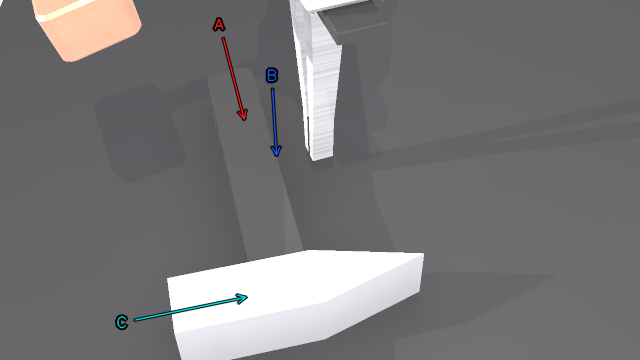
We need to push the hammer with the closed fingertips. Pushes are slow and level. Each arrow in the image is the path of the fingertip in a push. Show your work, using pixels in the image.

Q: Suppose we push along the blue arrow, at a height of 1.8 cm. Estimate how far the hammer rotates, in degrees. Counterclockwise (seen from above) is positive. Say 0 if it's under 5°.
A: Center of mass: (274, 290)
Path: (272, 89) to (276, 154)
Looking along the push, its line passes 0.5 cm left of the center of mass.
The fingertip meets that side 81° from head-on, so it slides along it, and the force ends up near the center of mass.
Answer: 0
